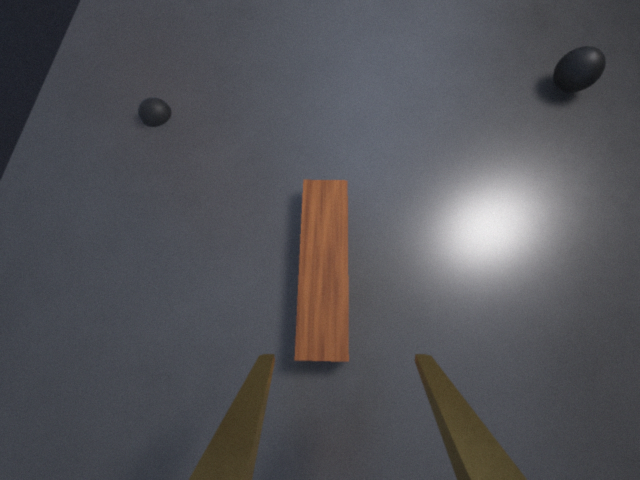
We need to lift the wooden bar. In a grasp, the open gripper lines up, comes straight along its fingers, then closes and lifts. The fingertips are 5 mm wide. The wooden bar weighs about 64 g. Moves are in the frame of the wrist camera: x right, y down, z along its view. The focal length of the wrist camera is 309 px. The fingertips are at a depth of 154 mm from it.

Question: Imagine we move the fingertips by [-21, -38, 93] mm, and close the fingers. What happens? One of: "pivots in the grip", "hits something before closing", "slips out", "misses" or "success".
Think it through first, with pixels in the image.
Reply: Open fingertips: [265, 265] and [353, 265]
Their height above the table: 14 mm
Way in: clear.
The fingers overlap it by 9 mm from their tips.
Width at the pads: 38 mm
Once gripped, the pads press on it head-on.
Weight: about 64 g
Center of mass: [323, 264]
The pads can hold that.
Answer: success
